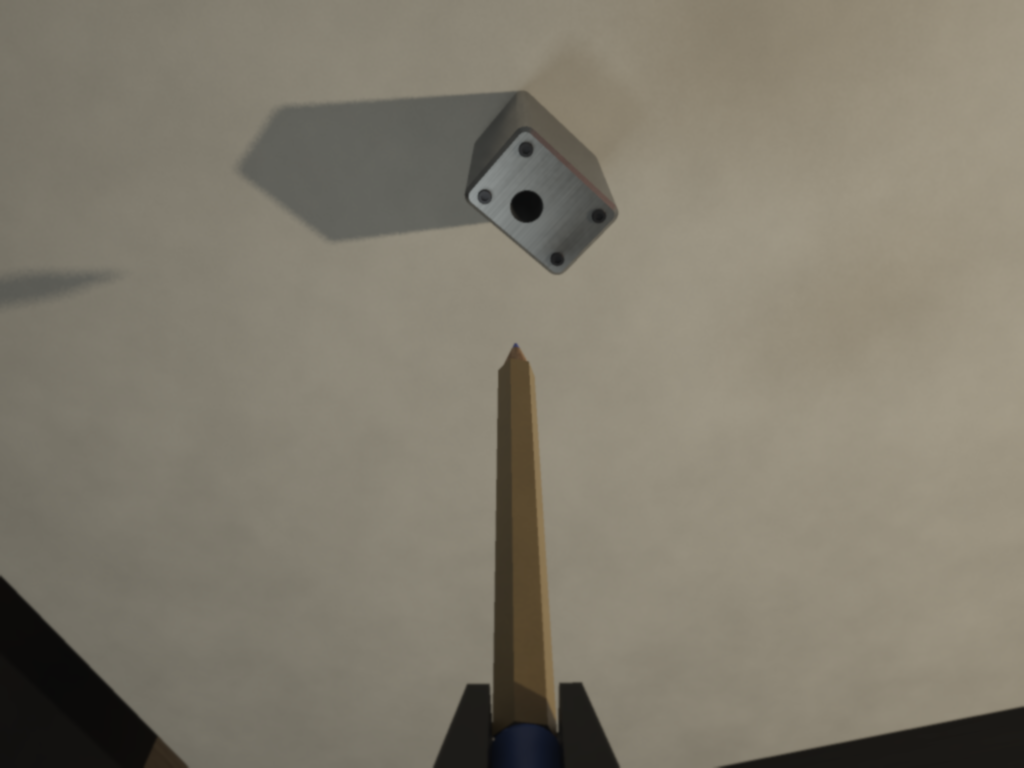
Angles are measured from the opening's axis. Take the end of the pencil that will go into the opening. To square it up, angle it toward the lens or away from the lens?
Away from the lens
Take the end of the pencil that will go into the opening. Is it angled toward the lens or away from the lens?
Toward the lens
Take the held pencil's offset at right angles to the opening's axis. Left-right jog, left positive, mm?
-4.4 mm
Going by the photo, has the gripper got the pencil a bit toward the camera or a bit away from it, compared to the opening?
A bit away from the camera, 26.1 mm.
